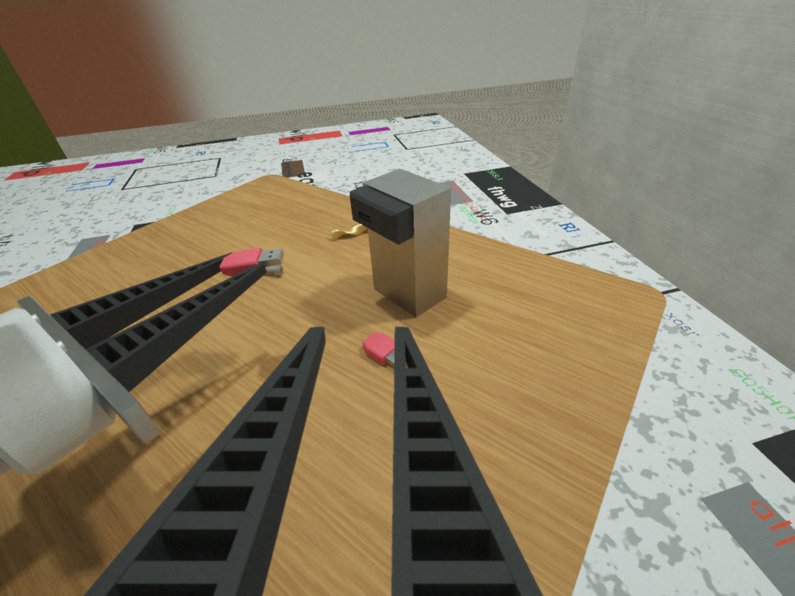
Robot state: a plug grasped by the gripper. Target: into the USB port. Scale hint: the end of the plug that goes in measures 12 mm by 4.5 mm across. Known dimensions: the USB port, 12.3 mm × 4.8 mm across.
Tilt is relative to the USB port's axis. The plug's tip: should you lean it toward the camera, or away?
away

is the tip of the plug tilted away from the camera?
no

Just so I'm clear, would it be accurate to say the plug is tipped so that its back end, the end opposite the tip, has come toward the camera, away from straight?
No

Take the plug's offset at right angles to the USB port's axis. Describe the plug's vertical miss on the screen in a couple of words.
Too far down

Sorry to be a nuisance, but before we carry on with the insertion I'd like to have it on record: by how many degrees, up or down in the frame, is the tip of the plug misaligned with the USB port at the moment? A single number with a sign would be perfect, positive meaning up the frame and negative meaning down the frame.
-14°
